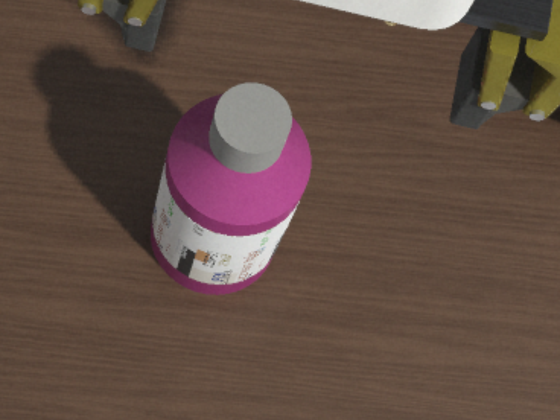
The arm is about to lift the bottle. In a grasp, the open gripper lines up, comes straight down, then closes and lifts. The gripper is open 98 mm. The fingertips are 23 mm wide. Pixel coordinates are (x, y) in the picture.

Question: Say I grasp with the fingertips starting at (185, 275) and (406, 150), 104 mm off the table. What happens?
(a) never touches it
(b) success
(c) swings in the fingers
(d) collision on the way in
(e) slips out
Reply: a
